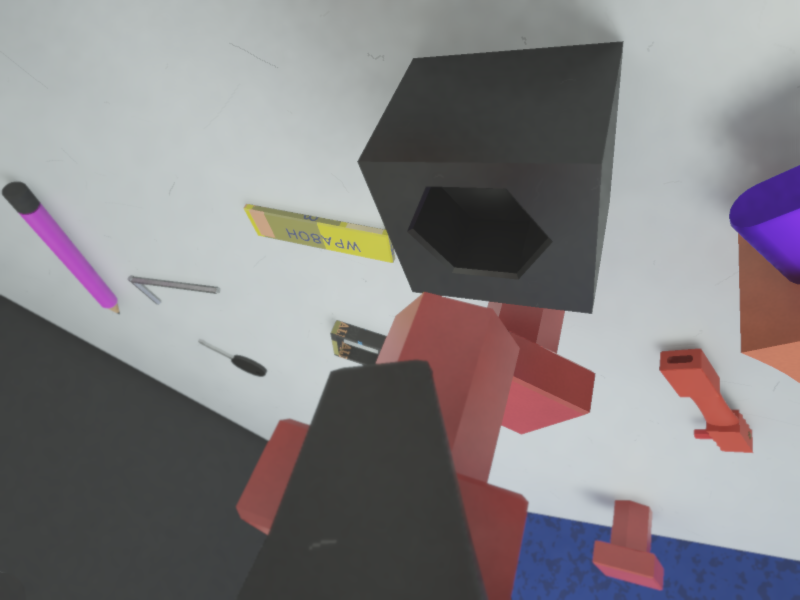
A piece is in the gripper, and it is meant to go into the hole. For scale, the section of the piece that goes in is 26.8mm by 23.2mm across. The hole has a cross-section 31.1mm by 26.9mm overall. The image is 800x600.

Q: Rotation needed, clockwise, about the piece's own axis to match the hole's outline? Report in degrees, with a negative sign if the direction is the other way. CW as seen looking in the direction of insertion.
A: -12
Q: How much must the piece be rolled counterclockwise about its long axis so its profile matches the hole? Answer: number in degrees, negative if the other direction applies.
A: 12
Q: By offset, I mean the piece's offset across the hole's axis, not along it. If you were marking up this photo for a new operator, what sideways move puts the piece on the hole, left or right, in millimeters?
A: Left, 2.2 mm
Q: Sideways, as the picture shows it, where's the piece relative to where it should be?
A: Too far right
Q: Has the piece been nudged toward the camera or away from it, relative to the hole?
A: Away from it
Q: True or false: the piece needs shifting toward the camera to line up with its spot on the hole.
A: True
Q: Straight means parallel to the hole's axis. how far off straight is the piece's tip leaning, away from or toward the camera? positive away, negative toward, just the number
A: +2°
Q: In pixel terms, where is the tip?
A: (455, 331)
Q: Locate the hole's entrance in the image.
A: (475, 236)
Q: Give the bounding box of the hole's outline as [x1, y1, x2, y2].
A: [413, 190, 542, 276]
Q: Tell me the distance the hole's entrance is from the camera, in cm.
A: 11.2 cm
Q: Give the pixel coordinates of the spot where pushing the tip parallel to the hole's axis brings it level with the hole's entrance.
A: (480, 252)
